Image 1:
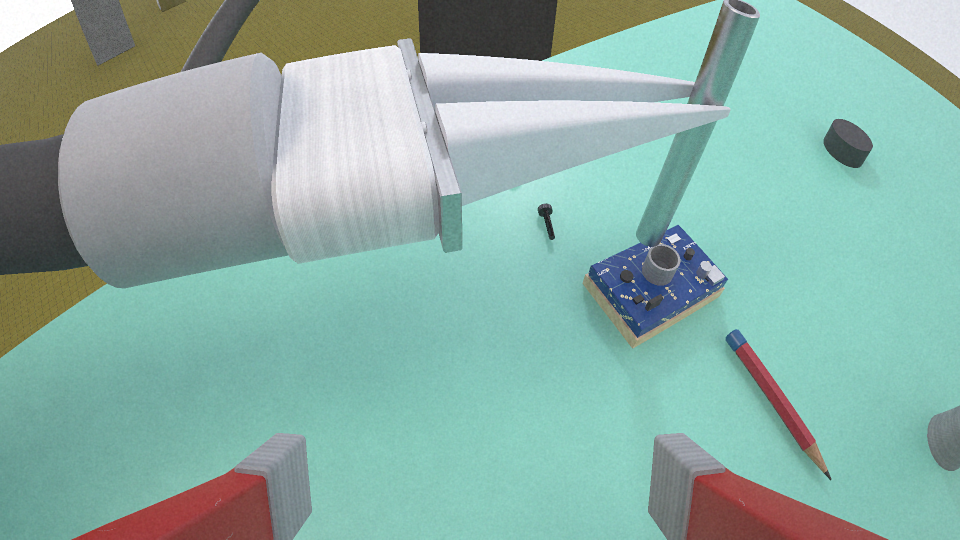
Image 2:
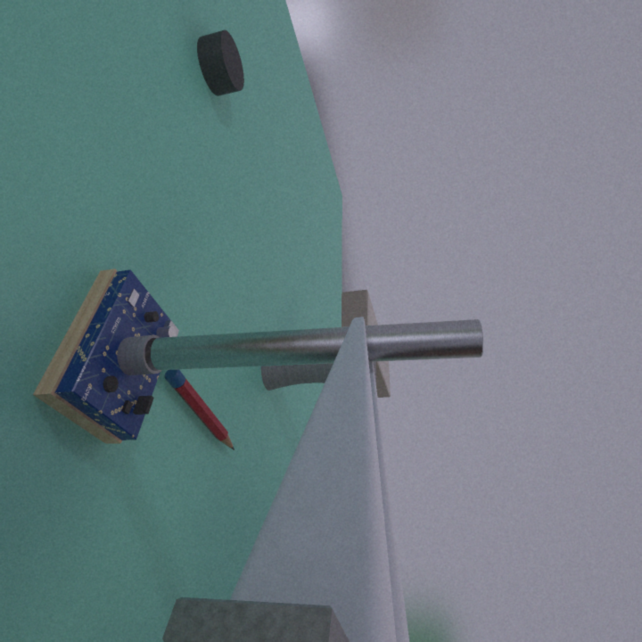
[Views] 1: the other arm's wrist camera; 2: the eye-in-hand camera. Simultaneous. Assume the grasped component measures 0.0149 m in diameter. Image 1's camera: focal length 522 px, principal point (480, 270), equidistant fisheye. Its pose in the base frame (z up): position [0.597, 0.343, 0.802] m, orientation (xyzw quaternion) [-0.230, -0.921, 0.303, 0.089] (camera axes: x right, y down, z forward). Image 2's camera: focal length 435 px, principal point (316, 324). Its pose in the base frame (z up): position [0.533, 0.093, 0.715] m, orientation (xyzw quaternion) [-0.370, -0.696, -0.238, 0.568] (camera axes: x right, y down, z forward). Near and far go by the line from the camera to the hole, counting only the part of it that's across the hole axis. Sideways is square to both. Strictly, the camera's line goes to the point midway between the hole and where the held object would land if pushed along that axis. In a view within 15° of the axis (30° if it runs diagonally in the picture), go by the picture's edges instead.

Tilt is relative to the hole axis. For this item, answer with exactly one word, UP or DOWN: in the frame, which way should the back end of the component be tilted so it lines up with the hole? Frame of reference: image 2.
UP

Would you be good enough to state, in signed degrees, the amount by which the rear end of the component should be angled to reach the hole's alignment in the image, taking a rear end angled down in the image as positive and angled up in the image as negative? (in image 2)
-2°

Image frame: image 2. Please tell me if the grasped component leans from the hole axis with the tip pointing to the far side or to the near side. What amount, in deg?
2 degrees to the near side

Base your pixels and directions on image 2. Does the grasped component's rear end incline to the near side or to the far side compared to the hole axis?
far side

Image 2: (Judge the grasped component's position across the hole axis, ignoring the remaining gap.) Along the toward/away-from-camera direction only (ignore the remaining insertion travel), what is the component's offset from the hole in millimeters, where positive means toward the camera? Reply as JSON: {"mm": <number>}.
{"mm": 12.9}
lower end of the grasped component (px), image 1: (648, 235)
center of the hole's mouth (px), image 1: (664, 257)
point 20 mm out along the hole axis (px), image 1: (675, 233)
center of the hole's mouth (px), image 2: (155, 354)
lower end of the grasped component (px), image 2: (160, 353)
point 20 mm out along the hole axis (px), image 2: (191, 351)
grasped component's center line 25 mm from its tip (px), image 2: (210, 351)
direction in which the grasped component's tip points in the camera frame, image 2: [-0.97, 0.06, 0.22]
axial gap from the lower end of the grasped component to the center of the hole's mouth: 11.4 mm
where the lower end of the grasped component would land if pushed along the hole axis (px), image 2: (138, 355)
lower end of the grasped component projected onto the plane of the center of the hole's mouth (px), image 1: (643, 249)
